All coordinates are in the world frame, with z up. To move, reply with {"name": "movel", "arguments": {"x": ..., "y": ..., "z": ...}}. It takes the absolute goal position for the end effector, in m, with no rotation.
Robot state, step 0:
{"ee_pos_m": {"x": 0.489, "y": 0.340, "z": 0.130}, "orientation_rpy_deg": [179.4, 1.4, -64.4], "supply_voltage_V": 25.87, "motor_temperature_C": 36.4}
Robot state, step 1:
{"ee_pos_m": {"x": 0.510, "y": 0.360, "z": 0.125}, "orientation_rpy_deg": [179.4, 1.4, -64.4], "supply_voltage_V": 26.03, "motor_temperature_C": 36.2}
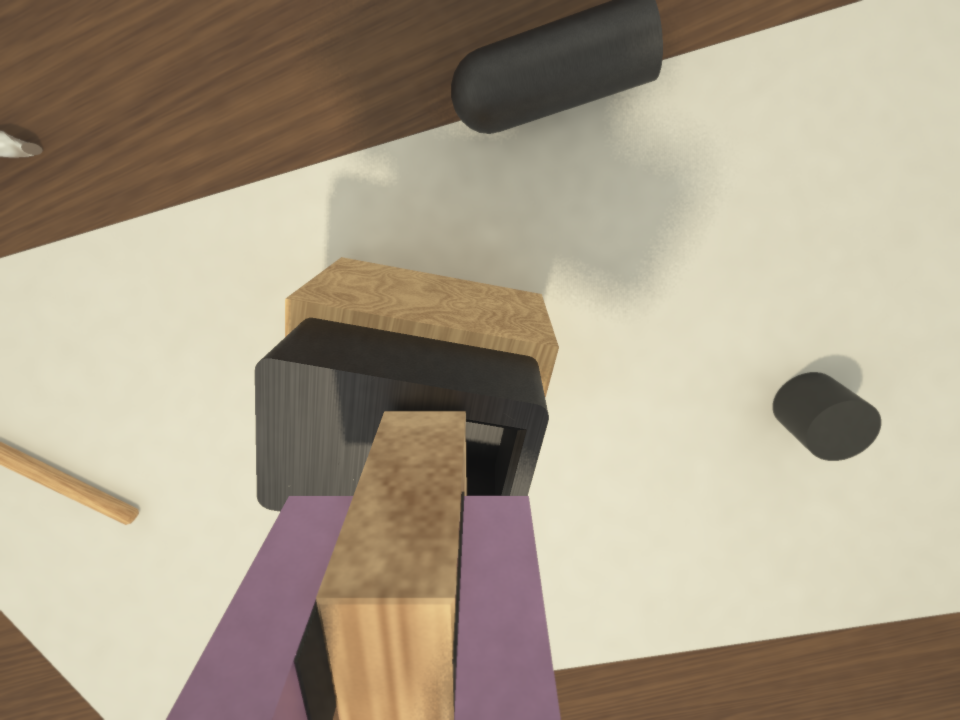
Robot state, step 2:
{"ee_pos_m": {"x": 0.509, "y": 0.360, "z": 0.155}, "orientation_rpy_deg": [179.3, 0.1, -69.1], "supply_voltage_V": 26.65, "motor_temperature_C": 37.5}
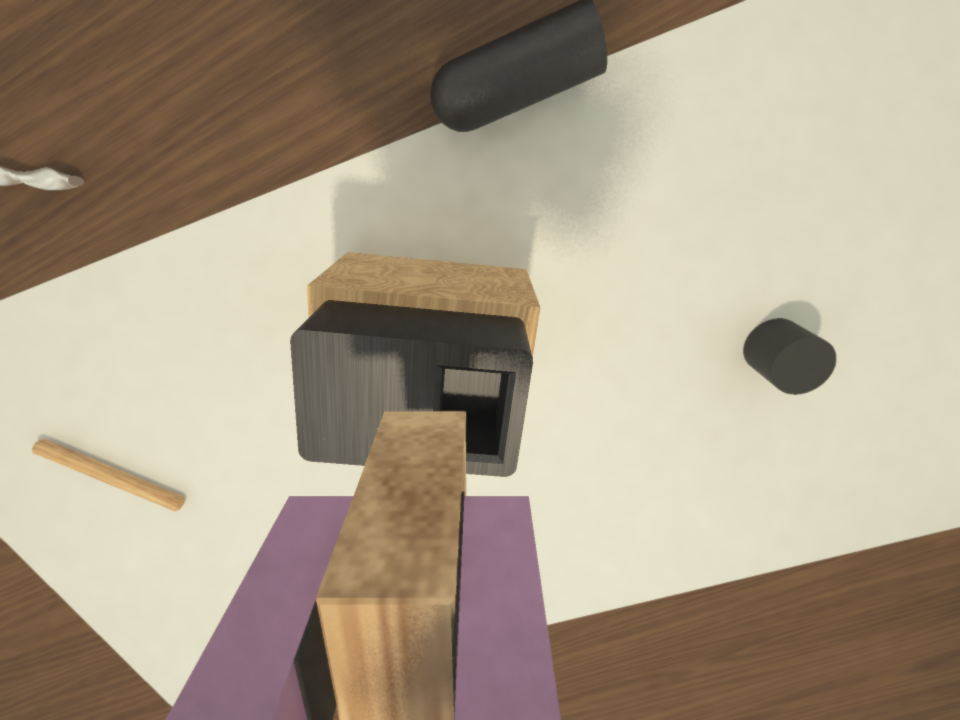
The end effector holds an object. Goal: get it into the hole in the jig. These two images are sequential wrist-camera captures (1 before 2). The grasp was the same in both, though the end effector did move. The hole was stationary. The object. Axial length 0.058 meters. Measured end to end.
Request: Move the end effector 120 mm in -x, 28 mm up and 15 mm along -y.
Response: {"name": "movel", "arguments": {"x": 0.389, "y": 0.345, "z": 0.183}}
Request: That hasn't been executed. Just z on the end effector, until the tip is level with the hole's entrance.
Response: {"name": "movel", "arguments": {"x": 0.509, "y": 0.360, "z": 0.122}}
